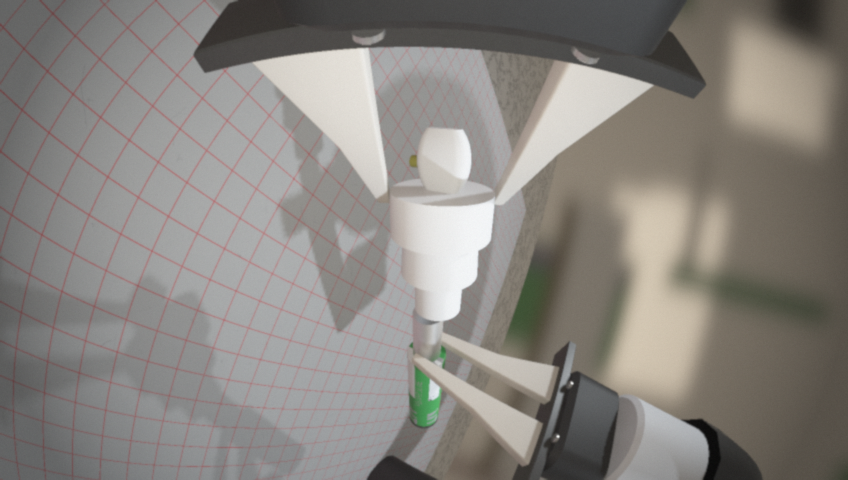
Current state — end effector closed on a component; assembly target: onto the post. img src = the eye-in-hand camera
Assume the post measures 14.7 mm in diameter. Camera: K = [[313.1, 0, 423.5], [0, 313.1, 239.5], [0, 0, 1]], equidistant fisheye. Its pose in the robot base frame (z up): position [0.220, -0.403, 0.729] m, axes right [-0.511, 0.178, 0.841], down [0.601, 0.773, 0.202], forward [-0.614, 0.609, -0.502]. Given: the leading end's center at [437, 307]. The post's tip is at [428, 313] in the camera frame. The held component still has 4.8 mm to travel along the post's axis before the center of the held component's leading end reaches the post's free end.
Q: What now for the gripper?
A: Swing the component's rear end 9° closer to the camera, pivoting on its leading end. Move the component 4.0 mm left and 0.6 mm farther from the camera. Then push it straight on.

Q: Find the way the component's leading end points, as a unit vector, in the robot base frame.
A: [0.30, 0.95, -0.04]

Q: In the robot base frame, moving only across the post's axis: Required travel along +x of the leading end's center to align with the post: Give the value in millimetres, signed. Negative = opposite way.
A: 1.3

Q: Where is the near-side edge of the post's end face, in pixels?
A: [427, 324]

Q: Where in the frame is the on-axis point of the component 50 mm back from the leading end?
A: [441, 200]

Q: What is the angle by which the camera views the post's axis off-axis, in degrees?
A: 43°

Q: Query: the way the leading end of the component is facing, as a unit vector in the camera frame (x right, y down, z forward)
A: [-0.02, 0.91, 0.41]

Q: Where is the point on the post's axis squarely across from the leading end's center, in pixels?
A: [428, 305]

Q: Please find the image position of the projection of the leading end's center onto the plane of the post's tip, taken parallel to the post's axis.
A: [436, 314]
